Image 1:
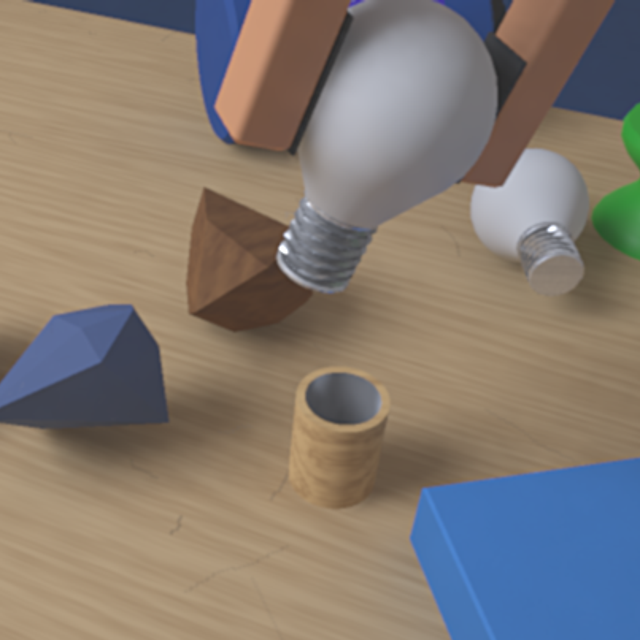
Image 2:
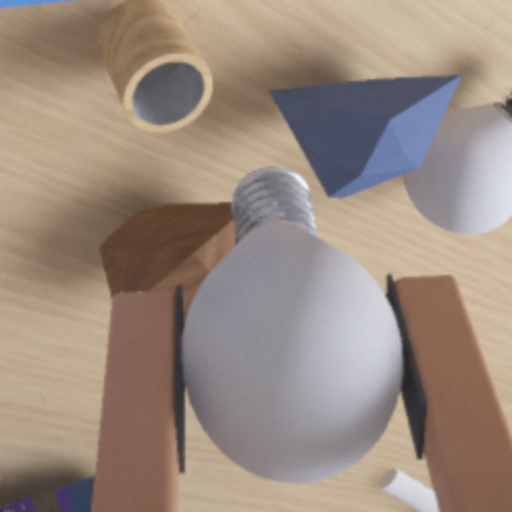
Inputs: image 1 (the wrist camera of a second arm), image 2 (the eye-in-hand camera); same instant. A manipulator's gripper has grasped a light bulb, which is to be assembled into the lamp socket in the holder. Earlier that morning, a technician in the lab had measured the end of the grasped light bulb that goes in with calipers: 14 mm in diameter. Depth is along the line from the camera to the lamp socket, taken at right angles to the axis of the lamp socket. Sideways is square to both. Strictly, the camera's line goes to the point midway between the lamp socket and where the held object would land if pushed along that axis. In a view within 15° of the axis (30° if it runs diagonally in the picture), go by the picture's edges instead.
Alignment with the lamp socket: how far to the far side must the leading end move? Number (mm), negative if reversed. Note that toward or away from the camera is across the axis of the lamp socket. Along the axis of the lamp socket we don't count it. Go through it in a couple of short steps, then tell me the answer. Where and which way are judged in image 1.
Image 1: leading end at (311, 270), lamp socket at (343, 398)
Image 2: leading end at (271, 196), lamp socket at (169, 93)
Let g be the gap along the axis, d the offset away from image 1's camera, and s the offset to the right in image 1
s ≈ -8.7 mm
In image 1 it looks 21.4 mm out along the axis: 0.72 g + 0.69 d + 0.02 s = 21.4
In image 2 it looks 7.5 mm across the axis (right is positive): -0.72 d - 0.69 s = 7.5
Solving: g = 32.0 mm, d = -2.1 mm
Final answer: +2.1
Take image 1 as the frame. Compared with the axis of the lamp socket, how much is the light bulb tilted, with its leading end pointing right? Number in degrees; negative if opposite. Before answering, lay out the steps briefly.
Leading end at (311, 270)
30 mm back along its center line: (386, 116)
If it were straight, that would be at (328, 111)
The difference has a component of 58.4 px right
At about 6.52 px/mm, that's 58.4 / 6.52 = 9.0 mm
Its rear end leans asin(9.0 / 30) = 17° that way, so its leading end points left
Final answer: -17
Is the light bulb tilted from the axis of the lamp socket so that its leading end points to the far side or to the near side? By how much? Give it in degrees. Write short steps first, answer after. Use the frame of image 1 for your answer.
If it were straight, the light bulb would be seen about 54° from end-on
It's seen about 61° from end-on
Its rear end leans 61 - 54 = 7° to the far side, so its leading end points to the near side
Final answer: near side, 7°
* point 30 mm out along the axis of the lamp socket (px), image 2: (220, 193)
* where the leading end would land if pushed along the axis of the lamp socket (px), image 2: (209, 92)
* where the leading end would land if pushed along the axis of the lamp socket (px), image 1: (298, 399)
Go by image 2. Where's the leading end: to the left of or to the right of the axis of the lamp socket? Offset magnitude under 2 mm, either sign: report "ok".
right
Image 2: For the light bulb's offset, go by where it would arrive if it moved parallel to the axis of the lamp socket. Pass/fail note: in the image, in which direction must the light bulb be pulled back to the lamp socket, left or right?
Left
